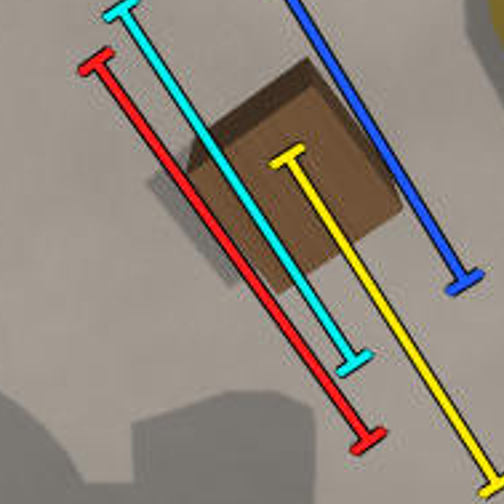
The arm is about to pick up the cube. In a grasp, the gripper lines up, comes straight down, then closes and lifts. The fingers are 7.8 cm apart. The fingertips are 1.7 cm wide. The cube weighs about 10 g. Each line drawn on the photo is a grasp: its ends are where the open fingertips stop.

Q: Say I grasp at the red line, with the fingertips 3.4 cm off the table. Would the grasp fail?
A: Yes.
